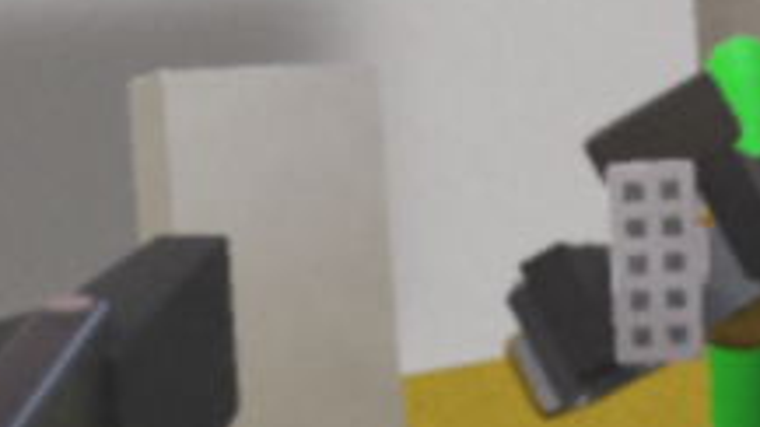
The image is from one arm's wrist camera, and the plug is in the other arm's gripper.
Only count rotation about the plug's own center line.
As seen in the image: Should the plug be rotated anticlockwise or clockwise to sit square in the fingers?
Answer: anticlockwise
